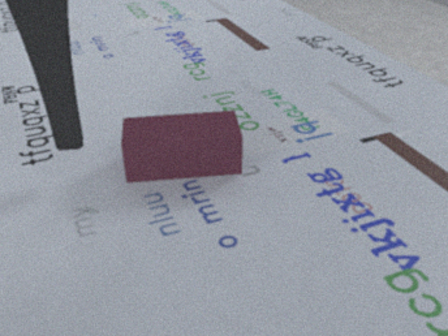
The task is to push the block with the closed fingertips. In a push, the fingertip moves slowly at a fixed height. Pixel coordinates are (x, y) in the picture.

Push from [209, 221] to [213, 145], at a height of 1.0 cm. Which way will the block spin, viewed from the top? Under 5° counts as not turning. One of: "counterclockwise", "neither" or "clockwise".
counterclockwise
